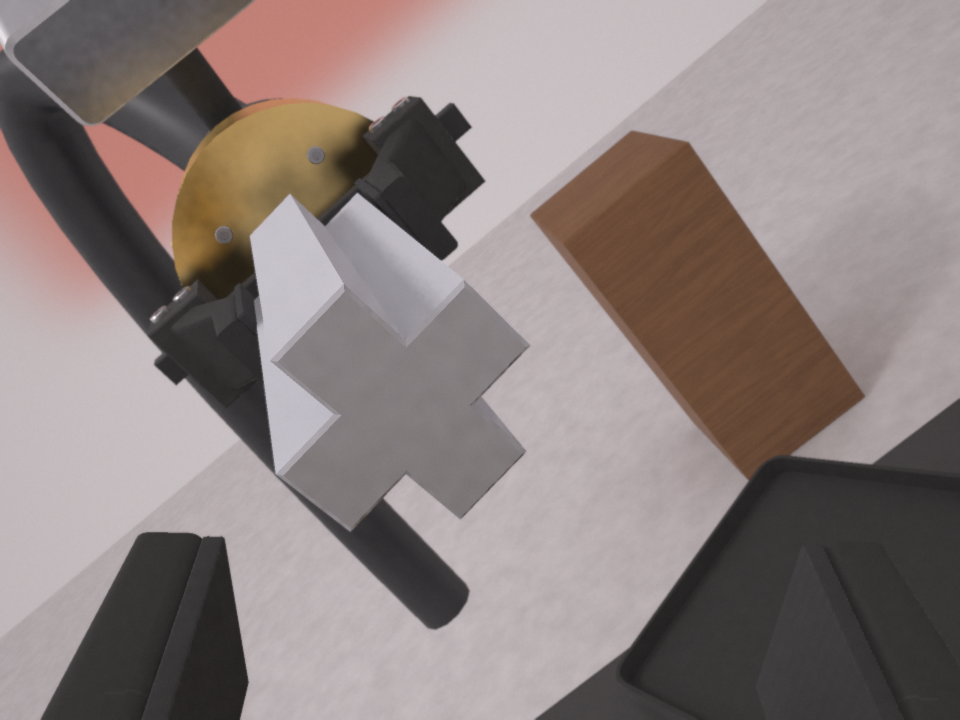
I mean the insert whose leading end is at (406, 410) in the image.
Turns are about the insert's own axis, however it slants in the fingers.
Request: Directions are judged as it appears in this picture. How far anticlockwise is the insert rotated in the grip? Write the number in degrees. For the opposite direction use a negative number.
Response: 5
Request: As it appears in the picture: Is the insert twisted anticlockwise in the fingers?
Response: yes
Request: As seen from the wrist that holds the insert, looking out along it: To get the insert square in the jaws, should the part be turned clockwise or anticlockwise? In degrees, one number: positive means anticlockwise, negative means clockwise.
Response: 5
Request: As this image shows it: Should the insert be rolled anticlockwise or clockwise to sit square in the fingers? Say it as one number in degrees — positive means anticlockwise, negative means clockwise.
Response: -5
